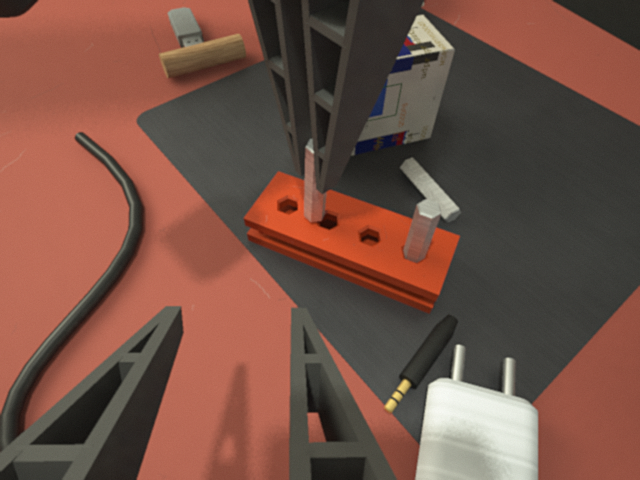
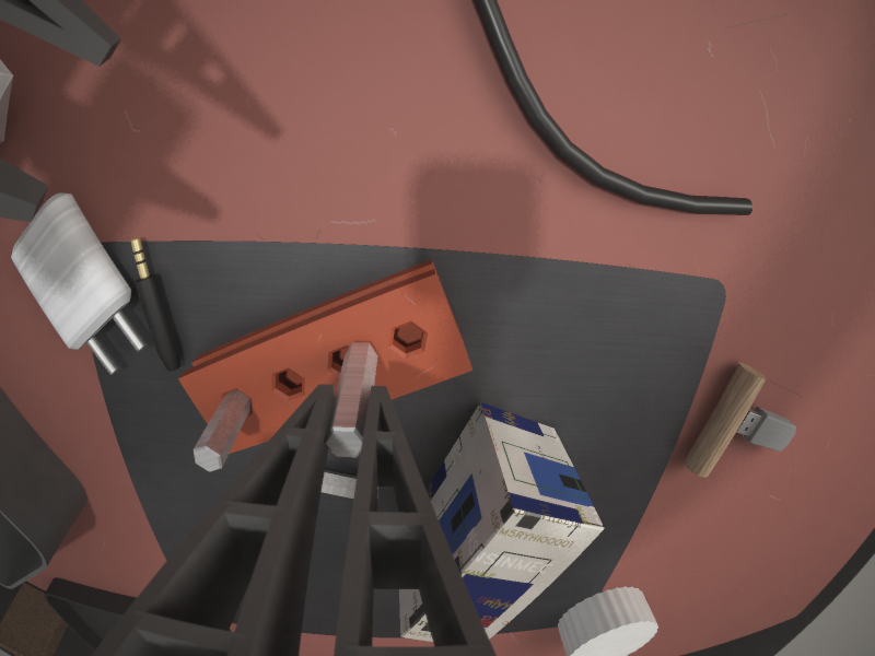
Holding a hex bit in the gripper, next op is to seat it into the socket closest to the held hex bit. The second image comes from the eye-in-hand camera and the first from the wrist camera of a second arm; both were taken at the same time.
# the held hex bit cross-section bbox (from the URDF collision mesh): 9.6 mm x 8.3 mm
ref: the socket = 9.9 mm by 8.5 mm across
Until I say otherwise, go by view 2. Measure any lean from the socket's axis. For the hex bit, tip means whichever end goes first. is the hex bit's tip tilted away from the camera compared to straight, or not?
no

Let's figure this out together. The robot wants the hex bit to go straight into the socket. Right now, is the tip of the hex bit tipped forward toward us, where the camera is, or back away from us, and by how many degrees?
Forward toward us, 2 degrees.

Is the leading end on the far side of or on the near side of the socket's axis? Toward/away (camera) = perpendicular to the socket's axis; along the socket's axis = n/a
Near side

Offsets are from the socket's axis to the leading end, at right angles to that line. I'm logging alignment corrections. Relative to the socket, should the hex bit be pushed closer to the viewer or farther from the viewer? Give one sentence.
It should be pushed farther from the viewer.

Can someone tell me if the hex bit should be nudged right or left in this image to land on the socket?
It should be nudged left.

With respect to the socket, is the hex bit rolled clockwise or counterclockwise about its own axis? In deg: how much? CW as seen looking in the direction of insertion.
Clockwise, 23°

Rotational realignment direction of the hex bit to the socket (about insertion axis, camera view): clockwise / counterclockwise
counterclockwise

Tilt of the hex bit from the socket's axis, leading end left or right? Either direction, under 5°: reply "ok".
ok

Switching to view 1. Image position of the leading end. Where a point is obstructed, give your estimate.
[314, 215]

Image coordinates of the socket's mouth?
[328, 219]

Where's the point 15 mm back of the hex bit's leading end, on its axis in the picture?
[315, 192]

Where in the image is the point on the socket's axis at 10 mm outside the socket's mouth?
[329, 205]

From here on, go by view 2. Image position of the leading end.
[361, 354]

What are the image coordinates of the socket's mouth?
[345, 363]

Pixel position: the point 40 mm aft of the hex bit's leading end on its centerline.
[345, 442]

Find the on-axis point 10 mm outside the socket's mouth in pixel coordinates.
[341, 380]

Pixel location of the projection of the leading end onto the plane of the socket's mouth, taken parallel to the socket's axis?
[362, 351]

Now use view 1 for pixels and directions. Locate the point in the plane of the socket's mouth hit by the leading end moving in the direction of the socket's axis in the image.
[314, 217]

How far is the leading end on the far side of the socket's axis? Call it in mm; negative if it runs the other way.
1

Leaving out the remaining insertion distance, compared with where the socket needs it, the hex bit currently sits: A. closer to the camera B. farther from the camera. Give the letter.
B
